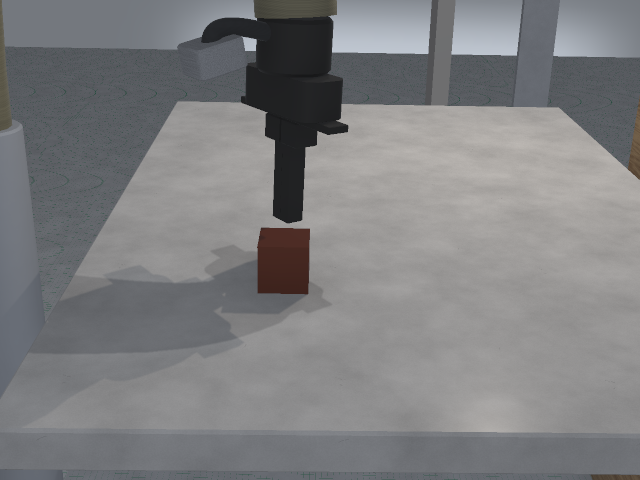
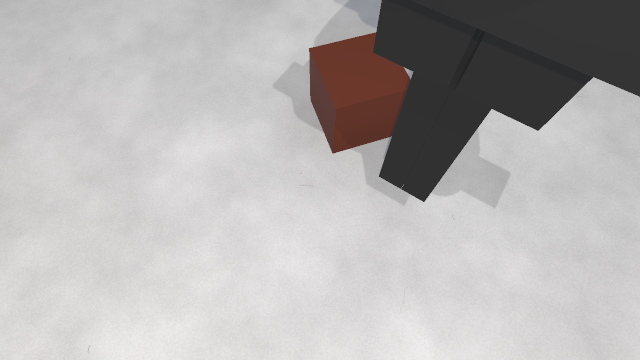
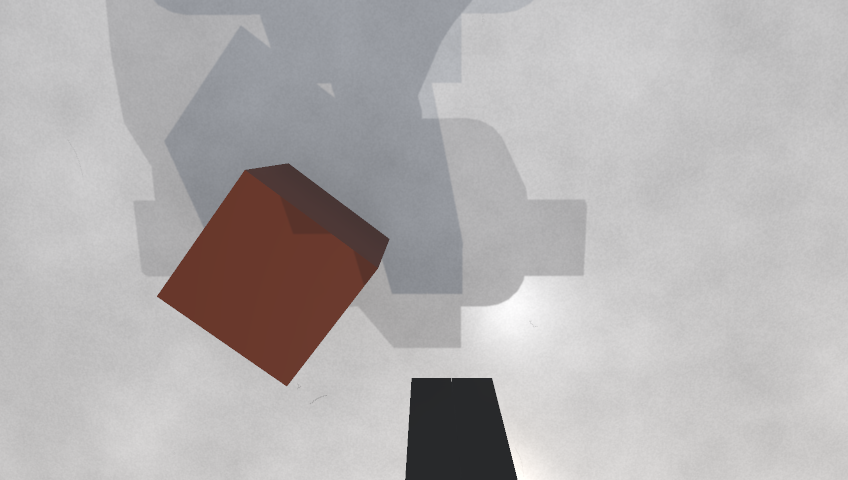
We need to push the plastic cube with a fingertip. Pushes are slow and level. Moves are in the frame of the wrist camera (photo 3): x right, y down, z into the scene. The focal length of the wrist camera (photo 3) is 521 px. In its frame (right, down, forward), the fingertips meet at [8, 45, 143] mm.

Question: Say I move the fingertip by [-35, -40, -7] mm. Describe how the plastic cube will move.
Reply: It slides, and turns counterclockwise by about 35° (seen from above).

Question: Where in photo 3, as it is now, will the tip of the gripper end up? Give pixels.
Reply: [317, 256]

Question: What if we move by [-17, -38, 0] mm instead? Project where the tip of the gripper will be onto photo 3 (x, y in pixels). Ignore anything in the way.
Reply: [388, 264]
